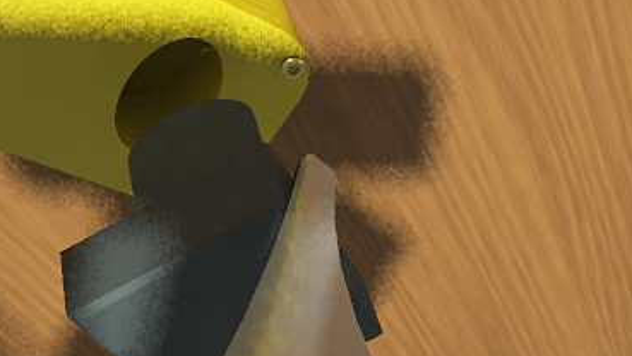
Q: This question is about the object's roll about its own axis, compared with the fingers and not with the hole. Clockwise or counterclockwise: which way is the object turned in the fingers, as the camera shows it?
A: clockwise
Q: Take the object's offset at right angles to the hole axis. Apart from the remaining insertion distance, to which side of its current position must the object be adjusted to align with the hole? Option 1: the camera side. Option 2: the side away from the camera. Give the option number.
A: 1
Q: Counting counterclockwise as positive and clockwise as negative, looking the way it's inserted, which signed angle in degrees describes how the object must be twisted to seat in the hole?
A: 30°
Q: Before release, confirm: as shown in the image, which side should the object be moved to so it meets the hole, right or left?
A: Left
